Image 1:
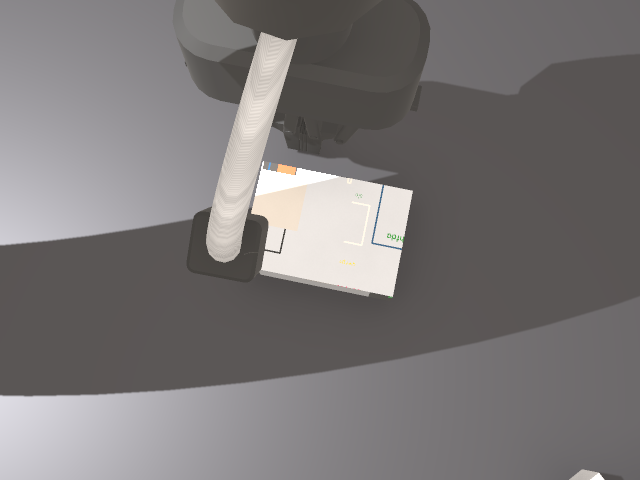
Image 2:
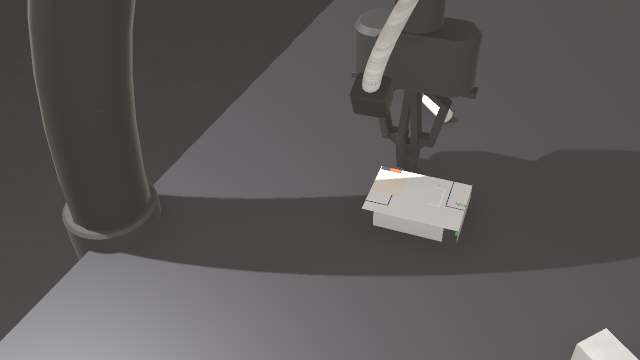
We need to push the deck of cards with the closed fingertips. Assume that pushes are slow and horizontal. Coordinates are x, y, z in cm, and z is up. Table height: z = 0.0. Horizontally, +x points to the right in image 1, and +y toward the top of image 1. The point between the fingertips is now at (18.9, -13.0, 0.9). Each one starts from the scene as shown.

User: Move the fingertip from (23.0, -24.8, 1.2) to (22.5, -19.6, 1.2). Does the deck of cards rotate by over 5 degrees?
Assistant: Yes.

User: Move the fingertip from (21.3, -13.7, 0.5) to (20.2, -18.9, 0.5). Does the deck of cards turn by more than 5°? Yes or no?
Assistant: No

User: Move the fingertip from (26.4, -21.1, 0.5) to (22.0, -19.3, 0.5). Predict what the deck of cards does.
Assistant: It slides along with almost no turn.

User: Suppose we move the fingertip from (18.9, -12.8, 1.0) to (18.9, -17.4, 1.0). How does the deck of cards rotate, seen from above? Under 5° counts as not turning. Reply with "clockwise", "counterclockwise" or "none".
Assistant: counterclockwise

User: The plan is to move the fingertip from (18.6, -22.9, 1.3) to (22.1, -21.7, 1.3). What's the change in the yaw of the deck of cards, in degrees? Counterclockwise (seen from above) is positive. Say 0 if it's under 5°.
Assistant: 14

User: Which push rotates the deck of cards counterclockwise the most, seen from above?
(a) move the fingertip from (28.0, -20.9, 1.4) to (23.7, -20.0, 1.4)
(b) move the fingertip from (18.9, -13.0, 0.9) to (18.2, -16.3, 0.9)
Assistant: (b)

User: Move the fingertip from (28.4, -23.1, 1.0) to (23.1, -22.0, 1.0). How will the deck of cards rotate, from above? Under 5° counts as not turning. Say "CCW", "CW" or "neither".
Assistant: CW

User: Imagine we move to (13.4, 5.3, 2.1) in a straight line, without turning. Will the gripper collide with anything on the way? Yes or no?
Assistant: No

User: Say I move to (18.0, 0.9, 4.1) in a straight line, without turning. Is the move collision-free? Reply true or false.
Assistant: true

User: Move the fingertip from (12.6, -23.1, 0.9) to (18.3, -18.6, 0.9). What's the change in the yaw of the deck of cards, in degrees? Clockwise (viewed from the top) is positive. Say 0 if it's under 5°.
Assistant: 18

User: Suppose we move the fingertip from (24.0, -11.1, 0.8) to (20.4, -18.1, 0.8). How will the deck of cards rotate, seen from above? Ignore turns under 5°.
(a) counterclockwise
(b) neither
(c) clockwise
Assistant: b

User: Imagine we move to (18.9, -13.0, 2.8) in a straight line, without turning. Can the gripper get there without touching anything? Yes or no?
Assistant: Yes

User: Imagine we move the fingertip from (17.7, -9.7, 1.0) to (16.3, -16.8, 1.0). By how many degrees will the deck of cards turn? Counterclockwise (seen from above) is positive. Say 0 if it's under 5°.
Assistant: 23
